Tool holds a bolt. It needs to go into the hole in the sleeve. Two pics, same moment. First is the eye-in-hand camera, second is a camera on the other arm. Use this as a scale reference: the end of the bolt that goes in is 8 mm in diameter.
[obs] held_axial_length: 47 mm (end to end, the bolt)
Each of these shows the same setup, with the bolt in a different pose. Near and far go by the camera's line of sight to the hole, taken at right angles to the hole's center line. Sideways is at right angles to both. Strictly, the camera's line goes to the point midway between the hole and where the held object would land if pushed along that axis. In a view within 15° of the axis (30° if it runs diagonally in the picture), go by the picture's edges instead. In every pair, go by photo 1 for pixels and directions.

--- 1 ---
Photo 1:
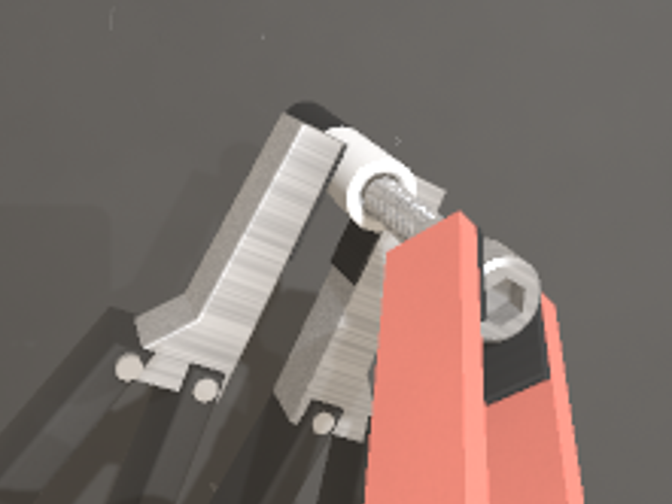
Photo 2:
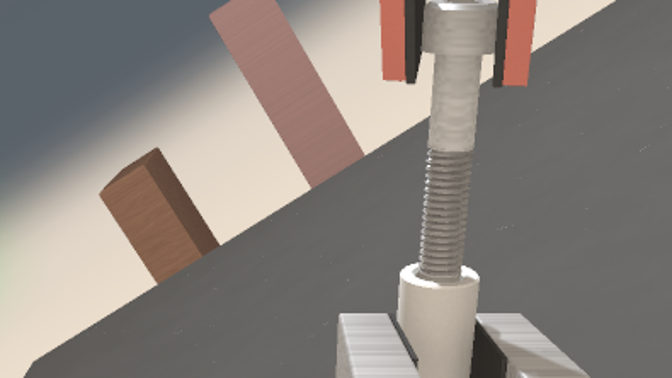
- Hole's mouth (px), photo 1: (383, 196)

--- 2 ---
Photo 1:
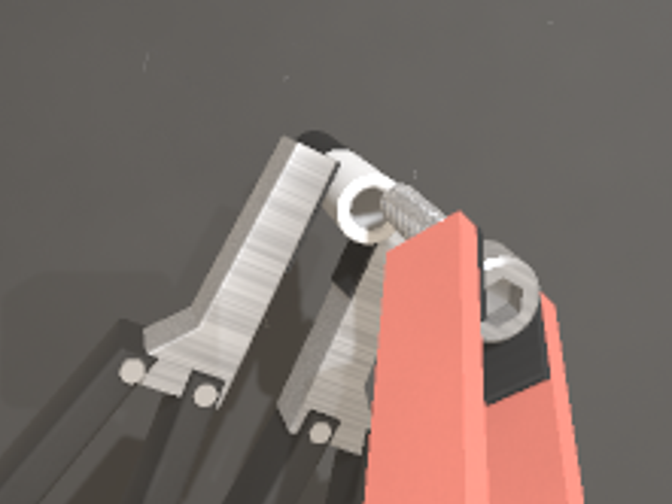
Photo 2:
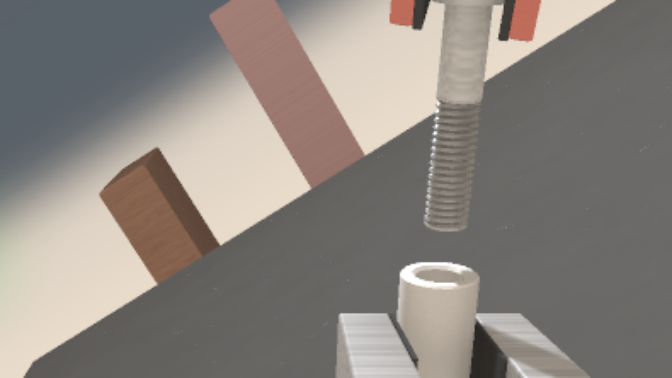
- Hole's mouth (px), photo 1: (372, 210)

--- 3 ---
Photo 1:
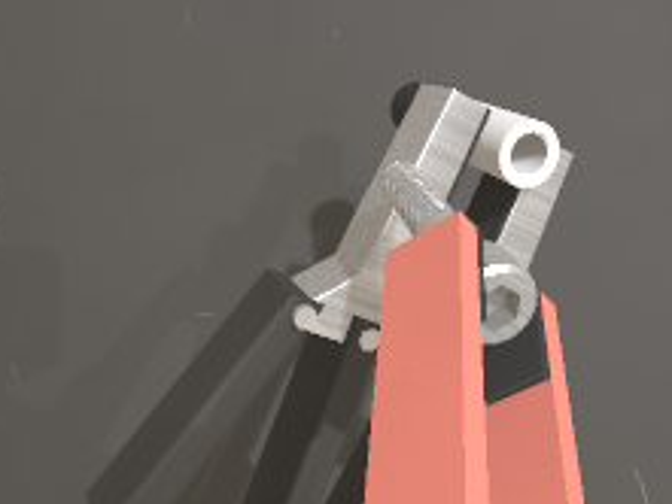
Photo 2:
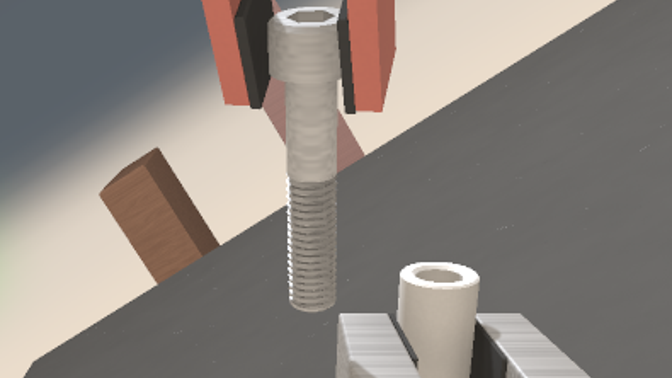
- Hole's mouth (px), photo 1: (530, 155)
